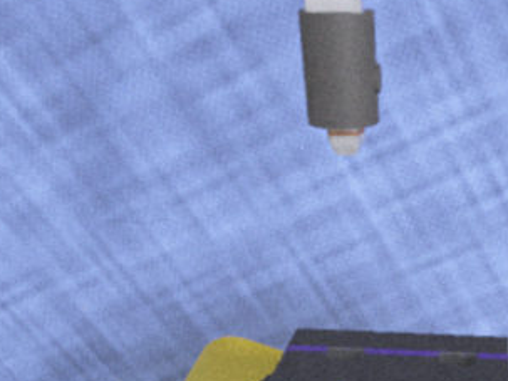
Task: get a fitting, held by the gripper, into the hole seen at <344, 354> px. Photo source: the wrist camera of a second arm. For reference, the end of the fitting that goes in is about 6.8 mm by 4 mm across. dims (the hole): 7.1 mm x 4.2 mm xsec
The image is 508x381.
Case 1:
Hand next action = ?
Move the fitting 1.8 mm left and 10.4 mm towards the camera. Then guide it straight in.
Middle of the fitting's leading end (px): [346, 153]
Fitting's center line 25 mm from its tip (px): [336, 6]
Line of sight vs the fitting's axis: 74 deg
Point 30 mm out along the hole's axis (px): [337, 201]
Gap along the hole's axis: 35.8 mm
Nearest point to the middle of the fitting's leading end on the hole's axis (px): [335, 168]
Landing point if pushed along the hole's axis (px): [353, 328]
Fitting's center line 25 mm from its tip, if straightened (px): [339, 6]
